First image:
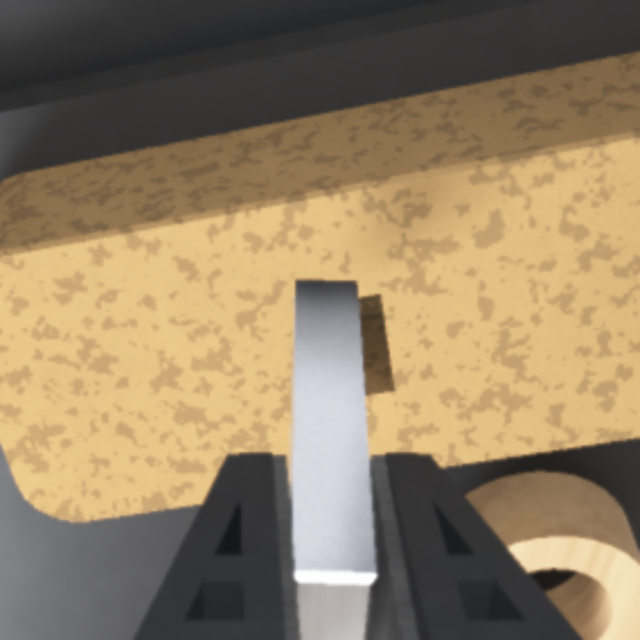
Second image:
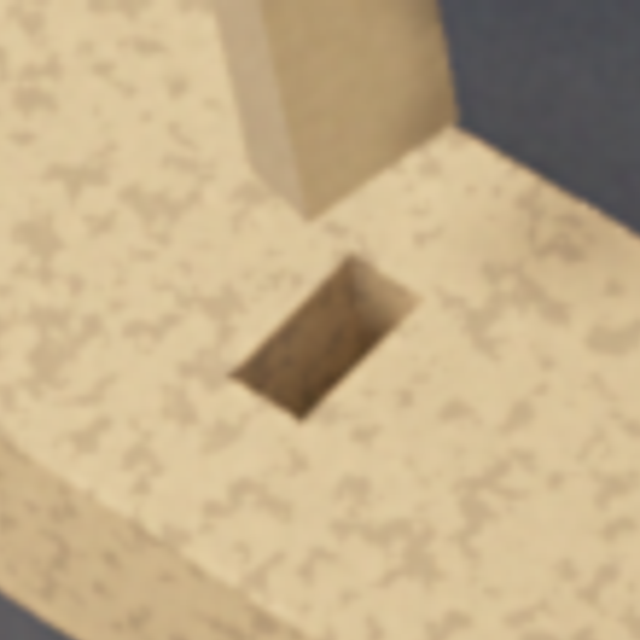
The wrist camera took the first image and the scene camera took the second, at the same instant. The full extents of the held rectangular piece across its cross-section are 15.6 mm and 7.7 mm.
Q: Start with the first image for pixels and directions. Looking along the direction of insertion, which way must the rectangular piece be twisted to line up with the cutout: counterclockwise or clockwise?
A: counterclockwise
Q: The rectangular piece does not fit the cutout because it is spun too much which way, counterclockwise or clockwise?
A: clockwise
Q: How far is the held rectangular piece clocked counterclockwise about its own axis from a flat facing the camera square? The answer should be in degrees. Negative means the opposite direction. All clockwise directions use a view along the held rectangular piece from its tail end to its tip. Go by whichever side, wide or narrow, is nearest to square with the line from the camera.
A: -4
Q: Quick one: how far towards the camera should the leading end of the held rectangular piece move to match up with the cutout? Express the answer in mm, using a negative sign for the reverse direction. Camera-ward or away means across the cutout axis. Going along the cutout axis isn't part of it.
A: -9.9
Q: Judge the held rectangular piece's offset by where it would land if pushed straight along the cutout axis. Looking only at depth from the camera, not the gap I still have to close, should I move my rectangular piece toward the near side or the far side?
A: Toward the far side.
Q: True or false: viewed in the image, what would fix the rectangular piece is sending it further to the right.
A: True
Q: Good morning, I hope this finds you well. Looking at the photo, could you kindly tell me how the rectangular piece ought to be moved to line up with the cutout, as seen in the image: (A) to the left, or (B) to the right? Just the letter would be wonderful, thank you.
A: B
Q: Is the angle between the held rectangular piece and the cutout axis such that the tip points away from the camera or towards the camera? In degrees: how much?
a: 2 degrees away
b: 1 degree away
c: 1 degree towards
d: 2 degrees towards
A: d
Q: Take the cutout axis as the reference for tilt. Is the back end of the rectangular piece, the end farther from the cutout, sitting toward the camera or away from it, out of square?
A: Away from it
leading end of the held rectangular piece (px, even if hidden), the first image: [322, 331]
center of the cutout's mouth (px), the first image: [359, 348]
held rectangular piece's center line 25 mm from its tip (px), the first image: [325, 452]
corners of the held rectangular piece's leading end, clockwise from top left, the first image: [299, 280], [352, 282], [344, 378], [295, 377]
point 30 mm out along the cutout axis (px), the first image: [375, 480]
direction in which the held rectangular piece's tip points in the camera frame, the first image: [0.05, -0.66, 0.75]
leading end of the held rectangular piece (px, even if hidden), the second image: [355, 150]
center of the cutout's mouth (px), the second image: [326, 337]
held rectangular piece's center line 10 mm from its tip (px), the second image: [338, 66]
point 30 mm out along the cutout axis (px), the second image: [288, 90]
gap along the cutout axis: 10.7 mm
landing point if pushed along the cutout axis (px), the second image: [367, 236]
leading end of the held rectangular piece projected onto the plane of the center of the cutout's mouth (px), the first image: [319, 290]
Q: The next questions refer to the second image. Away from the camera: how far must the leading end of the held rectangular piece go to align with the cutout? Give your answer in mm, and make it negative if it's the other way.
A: -9.9
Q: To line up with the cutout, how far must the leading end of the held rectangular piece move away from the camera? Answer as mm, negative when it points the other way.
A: -9.9
